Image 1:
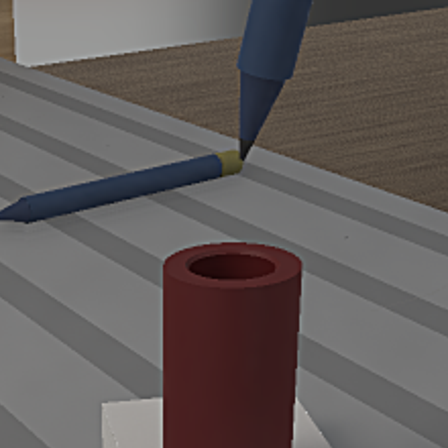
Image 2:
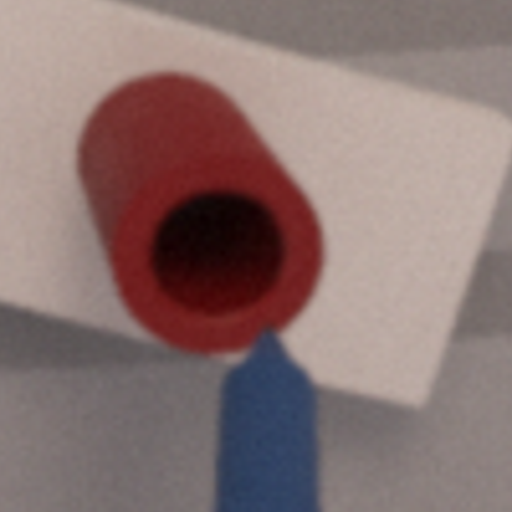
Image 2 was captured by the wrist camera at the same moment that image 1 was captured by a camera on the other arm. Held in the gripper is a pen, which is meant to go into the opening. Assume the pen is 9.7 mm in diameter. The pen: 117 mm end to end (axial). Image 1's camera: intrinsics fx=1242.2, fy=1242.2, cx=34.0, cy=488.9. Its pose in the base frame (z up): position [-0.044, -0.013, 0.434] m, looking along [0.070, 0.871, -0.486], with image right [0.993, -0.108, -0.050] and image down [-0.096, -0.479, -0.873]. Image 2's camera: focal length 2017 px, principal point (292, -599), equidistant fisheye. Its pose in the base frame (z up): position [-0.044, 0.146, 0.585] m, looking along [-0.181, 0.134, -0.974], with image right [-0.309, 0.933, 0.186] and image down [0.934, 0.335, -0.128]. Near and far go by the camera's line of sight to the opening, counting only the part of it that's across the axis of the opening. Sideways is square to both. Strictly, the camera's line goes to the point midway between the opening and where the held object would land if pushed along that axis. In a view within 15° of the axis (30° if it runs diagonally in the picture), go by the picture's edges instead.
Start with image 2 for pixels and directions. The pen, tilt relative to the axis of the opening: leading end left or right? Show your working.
Leading end at (268, 327)
30 mm back along its center line: (267, 465)
If it were straight, that would be at (324, 425)
The difference has a component of 69.7 px left
At about 10.58 px/mm, that's 69.7 / 10.58 = 6.6 mm
Its rear end leans asin(6.6 / 30) = 13° that way, so its leading end points right
So: right
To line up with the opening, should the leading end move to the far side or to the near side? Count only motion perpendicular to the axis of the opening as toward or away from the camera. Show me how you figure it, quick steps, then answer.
Image 2: leading end at (268, 327), opening at (218, 256)
Image 1: leading end at (241, 159), opening at (232, 264)
Let g be the gap along the axis, d the offset away from image 2's camera, and s the offset to the right in image 2
s ≈ 1.0 mm
In image 2 it looks 9.6 mm out along the axis: 0.32 g + 0.95 d - 0.01 s = 9.6
In image 1 it looks 18.3 mm out along the axis: 0.95 g + 0.28 d + 0.17 s = 18.3
Solving: g = 17.9 mm, d = 4.1 mm
So: near side
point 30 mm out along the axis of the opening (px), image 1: (237, 95)
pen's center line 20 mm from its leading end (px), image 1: (270, 45)
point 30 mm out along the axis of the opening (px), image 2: (263, 337)
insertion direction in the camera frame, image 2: [-0.19, 0.13, 0.97]
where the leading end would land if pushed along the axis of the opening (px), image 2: (241, 279)
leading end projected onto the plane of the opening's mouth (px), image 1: (238, 257)
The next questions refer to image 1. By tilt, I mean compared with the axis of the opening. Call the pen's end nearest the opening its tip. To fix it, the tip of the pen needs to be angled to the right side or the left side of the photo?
It needs to be angled to the right side.
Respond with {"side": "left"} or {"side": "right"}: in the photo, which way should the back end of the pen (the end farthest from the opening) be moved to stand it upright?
{"side": "left"}
